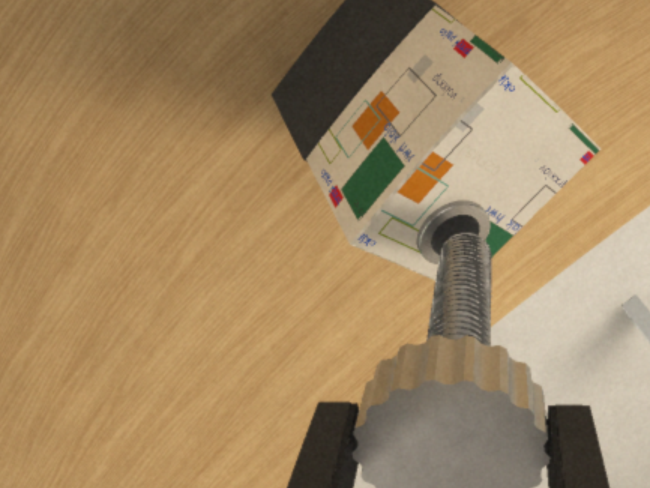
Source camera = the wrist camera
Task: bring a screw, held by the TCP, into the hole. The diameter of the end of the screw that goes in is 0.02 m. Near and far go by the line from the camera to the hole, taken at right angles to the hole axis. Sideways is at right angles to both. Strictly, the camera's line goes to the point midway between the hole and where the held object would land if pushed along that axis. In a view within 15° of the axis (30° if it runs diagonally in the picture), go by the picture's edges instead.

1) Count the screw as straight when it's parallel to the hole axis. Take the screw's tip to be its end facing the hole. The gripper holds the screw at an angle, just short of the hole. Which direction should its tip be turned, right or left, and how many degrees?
Left, 16 degrees
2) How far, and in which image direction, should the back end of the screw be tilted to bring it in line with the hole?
16° to the right
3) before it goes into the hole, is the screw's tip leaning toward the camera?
no
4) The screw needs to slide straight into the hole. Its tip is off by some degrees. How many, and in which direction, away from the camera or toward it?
28 degrees, away from the camera.
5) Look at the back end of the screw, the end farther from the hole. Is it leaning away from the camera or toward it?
Toward it
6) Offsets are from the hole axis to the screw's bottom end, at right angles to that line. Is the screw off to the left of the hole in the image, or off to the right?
It's off to the left.
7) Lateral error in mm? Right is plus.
-1 mm
